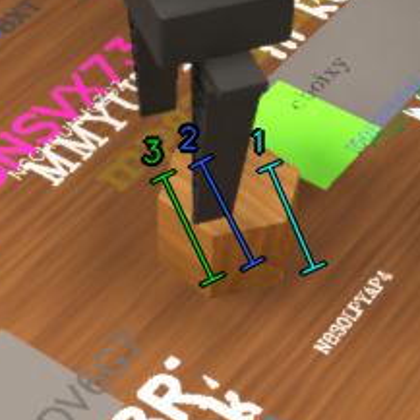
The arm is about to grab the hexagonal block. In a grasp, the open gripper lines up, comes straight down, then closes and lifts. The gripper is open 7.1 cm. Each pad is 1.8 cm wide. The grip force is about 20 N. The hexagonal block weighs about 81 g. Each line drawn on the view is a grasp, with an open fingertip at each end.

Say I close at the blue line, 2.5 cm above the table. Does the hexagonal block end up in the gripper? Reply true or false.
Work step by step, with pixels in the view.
Open fingertips: [201, 162] and [253, 263]
Way in: clear.
The fingers overlap it by 1.8 cm from their tips.
Width at the pads: 6.0 cm
Once gripped, the pads press on it head-on.
Weight: about 81 g
Center of mass: [227, 215], 0.1 cm horizontally from the middle of where it's gripped
The pads can hold that.
Answer: true
